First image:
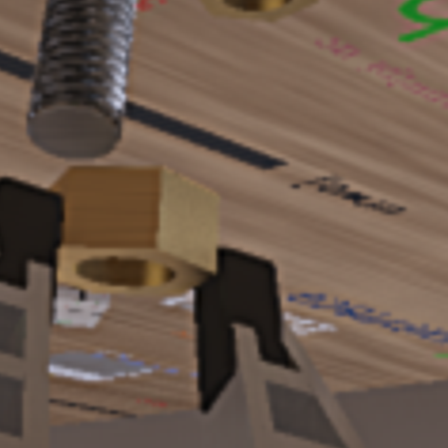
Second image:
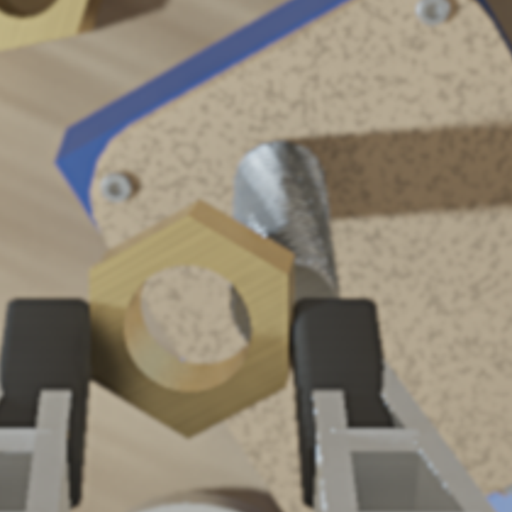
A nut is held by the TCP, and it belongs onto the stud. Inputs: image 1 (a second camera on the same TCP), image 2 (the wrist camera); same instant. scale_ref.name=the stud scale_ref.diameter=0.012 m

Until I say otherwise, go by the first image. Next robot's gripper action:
Tilt the nut's tail end 12.4° to the near side, pivoting on its leading end. Shift the nut 8 mm left and 5 mm to the near side. Then slide it straight on.
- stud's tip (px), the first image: [73, 135]
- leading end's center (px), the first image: [129, 193]
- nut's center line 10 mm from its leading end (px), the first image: [124, 270]
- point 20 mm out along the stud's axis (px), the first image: [53, 279]
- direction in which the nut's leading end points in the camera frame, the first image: [0.07, -0.91, 0.41]
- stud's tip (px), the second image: [285, 309]
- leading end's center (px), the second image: [201, 304]
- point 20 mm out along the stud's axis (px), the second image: [289, 399]
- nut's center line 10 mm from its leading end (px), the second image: [188, 328]
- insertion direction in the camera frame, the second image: [0.04, -0.33, 0.94]
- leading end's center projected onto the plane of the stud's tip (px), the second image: [202, 287]
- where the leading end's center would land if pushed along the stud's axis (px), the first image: [132, 164]
